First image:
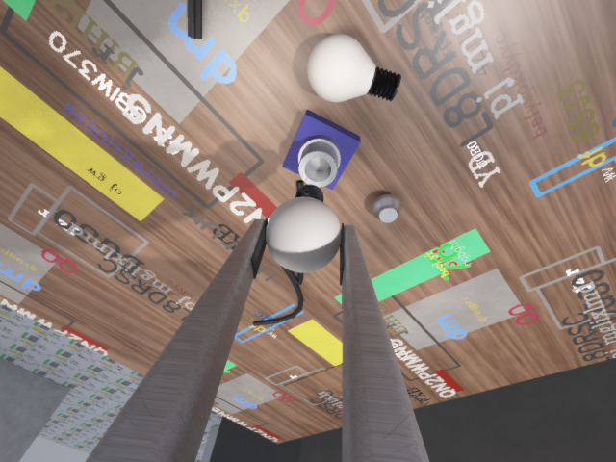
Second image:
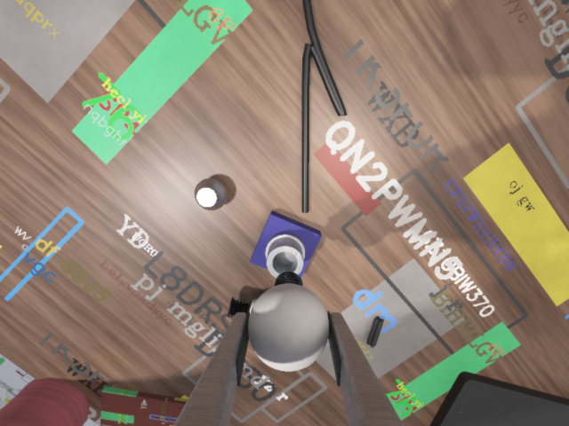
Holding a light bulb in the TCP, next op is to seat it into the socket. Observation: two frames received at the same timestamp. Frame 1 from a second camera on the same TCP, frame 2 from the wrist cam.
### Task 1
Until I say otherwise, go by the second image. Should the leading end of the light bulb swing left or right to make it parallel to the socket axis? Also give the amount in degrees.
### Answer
0°
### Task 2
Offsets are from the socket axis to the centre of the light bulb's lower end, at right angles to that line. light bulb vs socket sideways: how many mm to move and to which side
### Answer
2.6 mm, left
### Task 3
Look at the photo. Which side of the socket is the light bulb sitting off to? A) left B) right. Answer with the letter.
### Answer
B
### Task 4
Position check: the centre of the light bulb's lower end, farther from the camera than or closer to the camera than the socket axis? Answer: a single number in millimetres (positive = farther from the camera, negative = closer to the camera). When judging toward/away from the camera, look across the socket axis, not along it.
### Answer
-2.1
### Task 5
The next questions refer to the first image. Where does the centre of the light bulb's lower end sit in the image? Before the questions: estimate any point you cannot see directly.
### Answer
(310, 196)
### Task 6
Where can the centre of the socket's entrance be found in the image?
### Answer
(317, 170)
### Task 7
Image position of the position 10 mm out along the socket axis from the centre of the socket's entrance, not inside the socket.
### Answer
(316, 176)
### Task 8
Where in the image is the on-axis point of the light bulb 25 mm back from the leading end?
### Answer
(306, 219)
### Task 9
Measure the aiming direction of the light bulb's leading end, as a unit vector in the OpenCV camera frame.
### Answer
[0.08, -0.59, 0.80]
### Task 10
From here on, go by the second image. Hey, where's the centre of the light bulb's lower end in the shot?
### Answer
(288, 283)
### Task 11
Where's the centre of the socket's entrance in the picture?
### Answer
(284, 263)
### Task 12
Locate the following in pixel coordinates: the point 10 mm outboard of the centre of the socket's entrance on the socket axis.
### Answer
(284, 269)
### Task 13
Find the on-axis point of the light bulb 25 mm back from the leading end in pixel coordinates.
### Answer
(288, 307)
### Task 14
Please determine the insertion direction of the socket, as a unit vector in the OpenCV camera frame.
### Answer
[0.00, -0.25, 0.97]
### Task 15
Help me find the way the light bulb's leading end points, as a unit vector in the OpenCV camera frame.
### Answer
[0.00, -0.25, 0.97]
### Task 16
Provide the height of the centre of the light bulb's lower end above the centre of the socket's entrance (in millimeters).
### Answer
32.4
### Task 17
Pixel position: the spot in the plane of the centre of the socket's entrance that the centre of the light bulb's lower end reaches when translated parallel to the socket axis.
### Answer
(288, 260)
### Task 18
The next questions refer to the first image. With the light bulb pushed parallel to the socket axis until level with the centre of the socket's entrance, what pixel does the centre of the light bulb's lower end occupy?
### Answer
(313, 172)
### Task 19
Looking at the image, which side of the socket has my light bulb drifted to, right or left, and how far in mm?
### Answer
Left, 2.4 mm
